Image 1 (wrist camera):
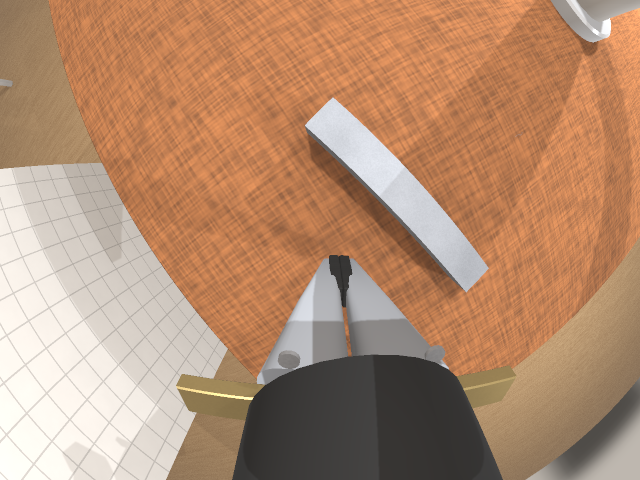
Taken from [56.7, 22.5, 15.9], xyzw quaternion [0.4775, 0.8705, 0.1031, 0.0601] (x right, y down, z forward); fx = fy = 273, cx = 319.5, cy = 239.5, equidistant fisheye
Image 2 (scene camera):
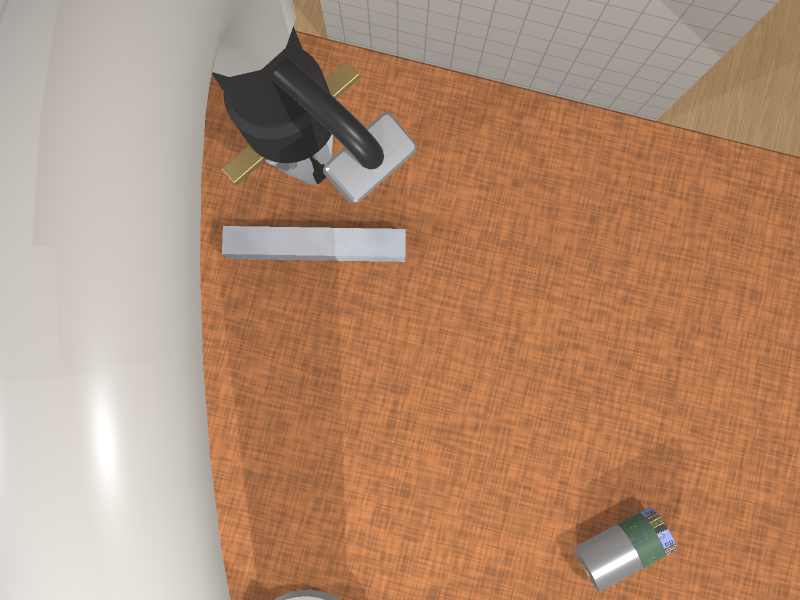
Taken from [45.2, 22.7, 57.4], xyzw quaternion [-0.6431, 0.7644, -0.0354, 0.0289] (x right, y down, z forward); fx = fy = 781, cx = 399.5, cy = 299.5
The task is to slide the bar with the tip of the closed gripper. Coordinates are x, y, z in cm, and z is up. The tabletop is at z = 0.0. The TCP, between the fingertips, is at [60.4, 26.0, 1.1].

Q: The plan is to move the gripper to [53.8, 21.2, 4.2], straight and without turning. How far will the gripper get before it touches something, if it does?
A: All the way

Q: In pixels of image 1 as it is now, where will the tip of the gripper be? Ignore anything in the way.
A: [331, 102]

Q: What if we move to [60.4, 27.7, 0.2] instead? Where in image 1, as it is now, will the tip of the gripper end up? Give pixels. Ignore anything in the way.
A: [361, 272]

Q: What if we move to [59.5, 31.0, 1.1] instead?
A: [413, 292]
